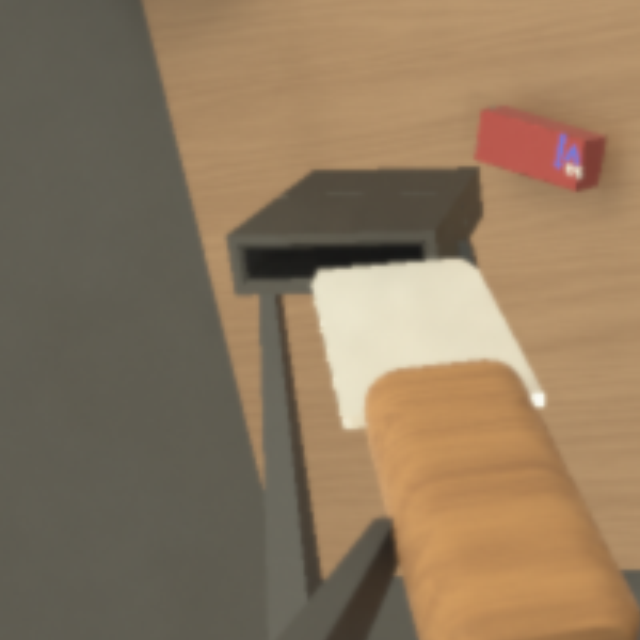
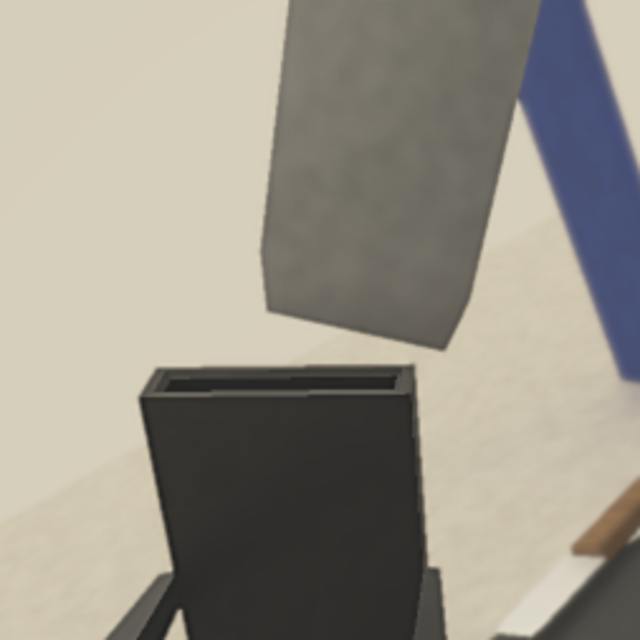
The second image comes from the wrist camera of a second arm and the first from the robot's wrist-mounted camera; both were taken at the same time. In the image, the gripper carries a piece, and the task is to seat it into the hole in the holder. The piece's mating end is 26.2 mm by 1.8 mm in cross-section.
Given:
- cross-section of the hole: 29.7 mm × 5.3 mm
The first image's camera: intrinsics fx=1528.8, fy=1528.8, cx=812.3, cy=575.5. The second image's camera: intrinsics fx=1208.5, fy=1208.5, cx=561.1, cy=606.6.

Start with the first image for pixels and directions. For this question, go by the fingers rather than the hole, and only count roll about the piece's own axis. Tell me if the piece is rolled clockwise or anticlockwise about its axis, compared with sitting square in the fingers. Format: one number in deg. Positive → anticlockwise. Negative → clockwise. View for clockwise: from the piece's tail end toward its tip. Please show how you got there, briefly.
Across its tip, its midline runs from [320, 273] to [460, 261]
Square in the fingers, that would run from [320, 275] to [460, 259]
So it's rolled about 1° clockwise
Answer: -1
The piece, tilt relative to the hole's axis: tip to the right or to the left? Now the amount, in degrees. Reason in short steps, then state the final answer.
Tip at [391, 267]
50 mm back along its center line: [431, 374]
If it were straight, that would be at [333, 344]
The difference has a component of 92.3 px to the right
At about 7.38 px/mm, that's 92.3 / 7.38 = 12.5 mm
Its tail end leans asin(12.5 / 50) = 14° that way, so its tip points to the left
Answer: Left, 14 degrees
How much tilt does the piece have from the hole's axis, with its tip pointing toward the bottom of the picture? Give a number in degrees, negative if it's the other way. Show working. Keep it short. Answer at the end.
Tip at [391, 267]
50 mm back along its center line: [431, 374]
If it were straight, that would be at [333, 344]
The difference has a component of 35.9 px toward the bottom of the picture
At about 7.08 px/mm, that's 35.9 / 7.08 = 5.1 mm
Its tail end leans asin(5.1 / 50) = 6° that way, so its tip points toward the top of the picture
Answer: -6
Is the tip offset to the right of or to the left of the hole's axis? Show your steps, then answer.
Tip at [391, 267], hole at [334, 263]
Gap along the axis ≈ 6.4 mm
Pushed straight in, it lands at [397, 259]
Its miss has a component of 62.8 px to the right
Scale that way ≈ 6.0 px/mm
Offset = 62.8 / 6.0 = 10.5 mm
Answer: Right
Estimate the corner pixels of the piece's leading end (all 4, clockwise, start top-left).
[319, 270], [460, 258], [460, 263], [320, 276]
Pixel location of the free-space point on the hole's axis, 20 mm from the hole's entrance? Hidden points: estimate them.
[310, 290]
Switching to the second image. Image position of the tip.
[357, 331]
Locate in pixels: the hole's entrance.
[280, 380]
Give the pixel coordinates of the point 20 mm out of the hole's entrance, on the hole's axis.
[260, 225]
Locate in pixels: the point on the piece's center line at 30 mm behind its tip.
[398, 95]
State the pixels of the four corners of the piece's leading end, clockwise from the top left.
[267, 309], [445, 349], [444, 352], [266, 312]
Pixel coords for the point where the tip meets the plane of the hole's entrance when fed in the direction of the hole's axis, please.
[361, 377]
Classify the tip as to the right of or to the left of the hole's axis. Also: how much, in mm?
Right, 10.4 mm
